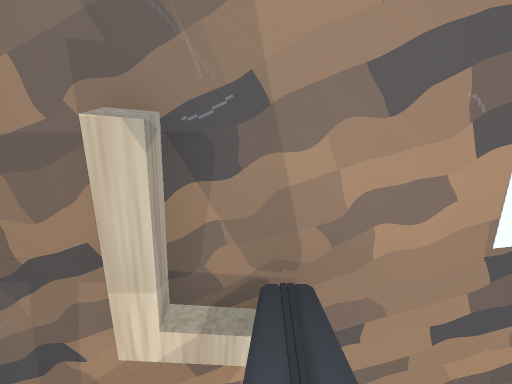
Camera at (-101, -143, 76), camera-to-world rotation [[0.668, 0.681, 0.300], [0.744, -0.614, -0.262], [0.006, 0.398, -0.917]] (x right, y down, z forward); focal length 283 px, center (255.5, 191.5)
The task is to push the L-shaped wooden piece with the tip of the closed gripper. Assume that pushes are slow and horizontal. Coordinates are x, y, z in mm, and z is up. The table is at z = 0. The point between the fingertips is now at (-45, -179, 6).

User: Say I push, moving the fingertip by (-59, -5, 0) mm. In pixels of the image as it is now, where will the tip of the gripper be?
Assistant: (127, 171)

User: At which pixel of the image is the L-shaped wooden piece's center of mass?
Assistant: (168, 282)

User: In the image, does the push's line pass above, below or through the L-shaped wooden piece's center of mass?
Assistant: Above it

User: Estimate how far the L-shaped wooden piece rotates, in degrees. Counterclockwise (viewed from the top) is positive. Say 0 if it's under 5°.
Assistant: 16
